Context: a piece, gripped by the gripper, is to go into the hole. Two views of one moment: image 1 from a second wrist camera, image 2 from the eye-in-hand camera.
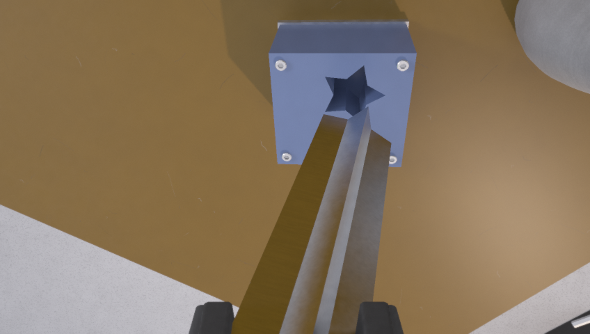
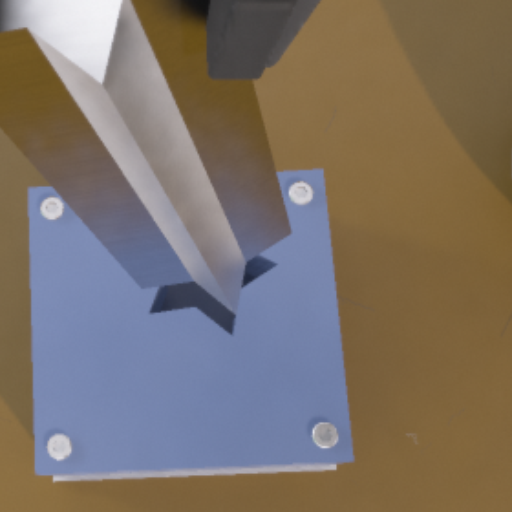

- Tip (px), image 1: (352, 137)
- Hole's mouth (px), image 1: (351, 95)
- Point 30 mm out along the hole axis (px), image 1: (352, 127)
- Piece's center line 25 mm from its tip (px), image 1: (343, 170)
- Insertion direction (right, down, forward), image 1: [0.10, -0.59, 0.80]
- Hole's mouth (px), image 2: (205, 268)
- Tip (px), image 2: (207, 237)
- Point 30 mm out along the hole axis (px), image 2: (206, 239)
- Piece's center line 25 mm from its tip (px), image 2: (186, 198)
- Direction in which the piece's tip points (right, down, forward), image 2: [0.24, 0.33, 0.91]
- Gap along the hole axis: 36.4 mm
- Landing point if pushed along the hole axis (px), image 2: (205, 273)
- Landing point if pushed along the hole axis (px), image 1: (351, 97)

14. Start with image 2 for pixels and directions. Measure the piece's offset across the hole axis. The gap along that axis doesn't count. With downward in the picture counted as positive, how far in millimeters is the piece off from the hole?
+1.1 mm

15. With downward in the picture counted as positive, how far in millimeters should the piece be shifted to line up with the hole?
-1.1 mm

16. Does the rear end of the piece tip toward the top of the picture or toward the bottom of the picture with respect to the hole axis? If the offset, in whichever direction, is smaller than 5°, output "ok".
ok

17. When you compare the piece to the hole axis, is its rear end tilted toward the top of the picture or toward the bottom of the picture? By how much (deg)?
3° up

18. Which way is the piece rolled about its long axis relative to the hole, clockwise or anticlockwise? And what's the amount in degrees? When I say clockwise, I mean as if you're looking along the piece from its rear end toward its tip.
2° clockwise

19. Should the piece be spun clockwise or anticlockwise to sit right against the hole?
anticlockwise
